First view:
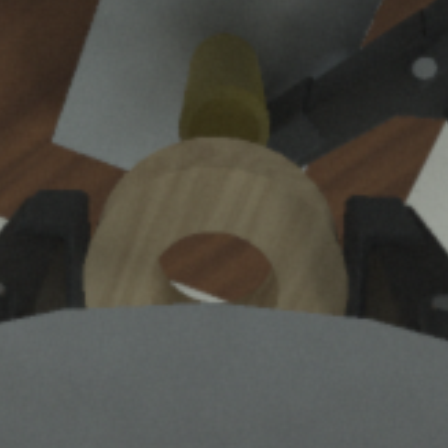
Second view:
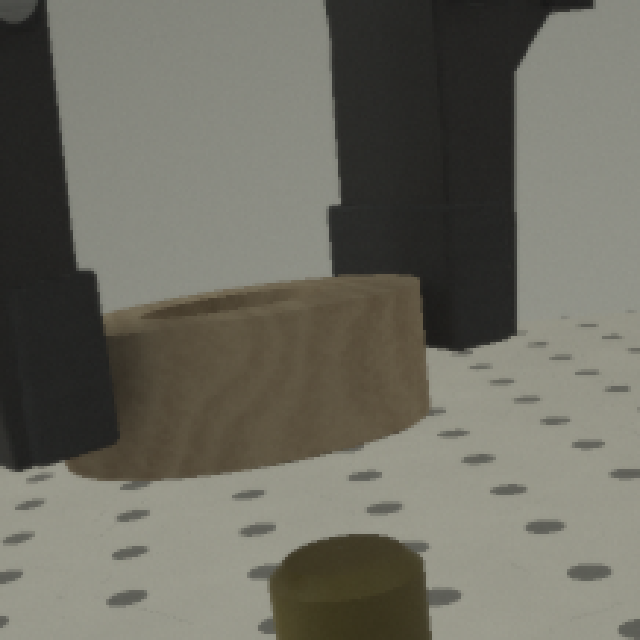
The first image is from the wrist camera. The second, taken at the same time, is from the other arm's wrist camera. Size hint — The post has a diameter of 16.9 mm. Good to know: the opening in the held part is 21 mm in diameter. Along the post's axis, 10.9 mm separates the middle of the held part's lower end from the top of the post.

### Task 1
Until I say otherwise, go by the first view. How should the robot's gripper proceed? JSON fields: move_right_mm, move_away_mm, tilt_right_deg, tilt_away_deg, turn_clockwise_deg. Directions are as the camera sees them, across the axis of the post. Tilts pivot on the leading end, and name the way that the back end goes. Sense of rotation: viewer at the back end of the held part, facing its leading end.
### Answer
{"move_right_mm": 1.0, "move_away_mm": -18.8, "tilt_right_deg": 1, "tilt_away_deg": -2, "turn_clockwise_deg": 0}

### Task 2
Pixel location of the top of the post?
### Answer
x=223, y=132

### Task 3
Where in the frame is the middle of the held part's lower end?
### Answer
x=215, y=250

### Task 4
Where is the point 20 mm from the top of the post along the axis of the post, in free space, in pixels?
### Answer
x=223, y=165

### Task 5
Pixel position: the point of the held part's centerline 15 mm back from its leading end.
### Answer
x=213, y=290

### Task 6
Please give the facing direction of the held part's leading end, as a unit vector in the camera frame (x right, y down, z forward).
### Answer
[0.11, -0.34, 0.94]

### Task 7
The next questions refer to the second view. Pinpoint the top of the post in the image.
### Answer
x=343, y=554

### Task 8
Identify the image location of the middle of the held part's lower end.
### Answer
x=247, y=430

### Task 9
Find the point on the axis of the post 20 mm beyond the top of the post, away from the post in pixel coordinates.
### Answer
x=322, y=369

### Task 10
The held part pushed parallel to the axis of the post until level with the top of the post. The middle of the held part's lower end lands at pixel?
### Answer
x=259, y=520

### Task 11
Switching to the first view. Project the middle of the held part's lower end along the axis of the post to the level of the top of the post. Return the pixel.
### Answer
x=216, y=227

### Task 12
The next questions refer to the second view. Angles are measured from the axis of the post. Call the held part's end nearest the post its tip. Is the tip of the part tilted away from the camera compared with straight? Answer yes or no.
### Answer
no

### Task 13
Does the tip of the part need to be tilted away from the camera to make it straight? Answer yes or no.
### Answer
yes
